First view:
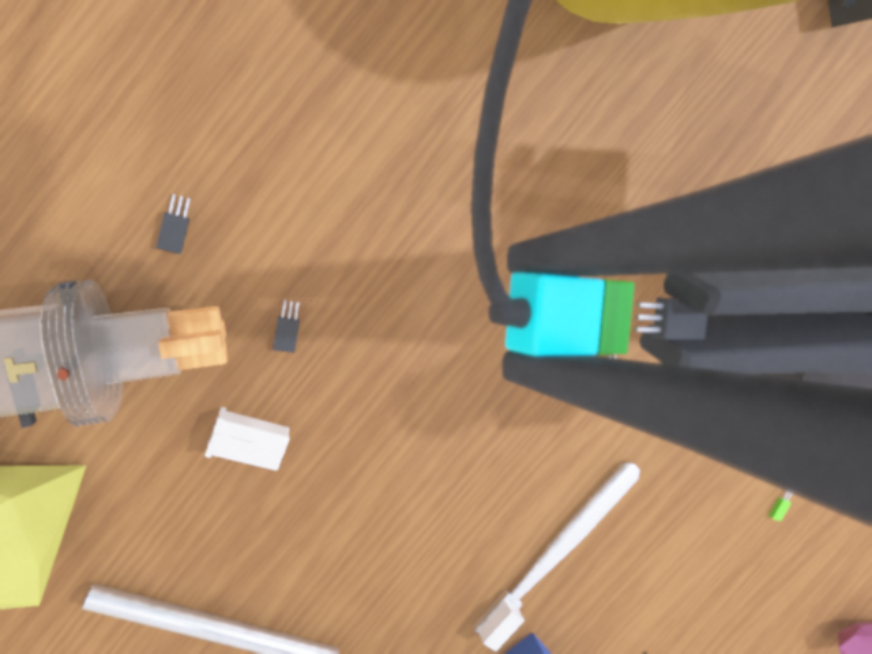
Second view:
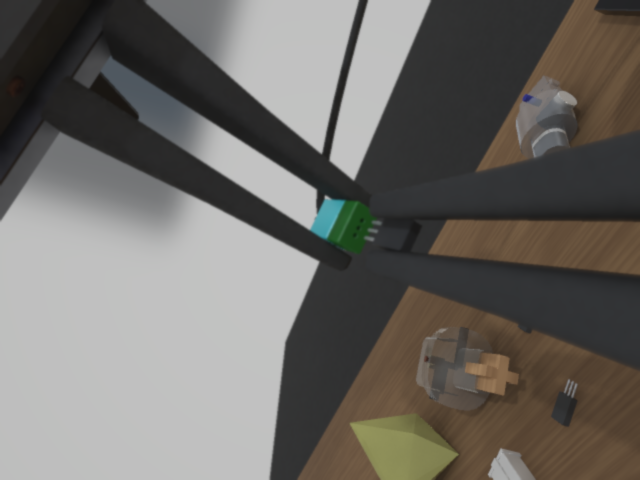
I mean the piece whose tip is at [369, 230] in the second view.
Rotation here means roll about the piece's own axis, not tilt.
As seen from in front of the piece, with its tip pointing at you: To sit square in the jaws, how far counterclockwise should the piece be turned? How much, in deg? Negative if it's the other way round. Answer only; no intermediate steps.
-23.3

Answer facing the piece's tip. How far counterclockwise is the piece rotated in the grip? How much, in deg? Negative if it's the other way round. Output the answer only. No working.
23.3

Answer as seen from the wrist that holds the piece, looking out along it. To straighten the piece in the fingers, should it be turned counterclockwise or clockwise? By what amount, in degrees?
23.3 degrees counterclockwise

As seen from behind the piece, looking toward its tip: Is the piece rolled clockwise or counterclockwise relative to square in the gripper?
Clockwise
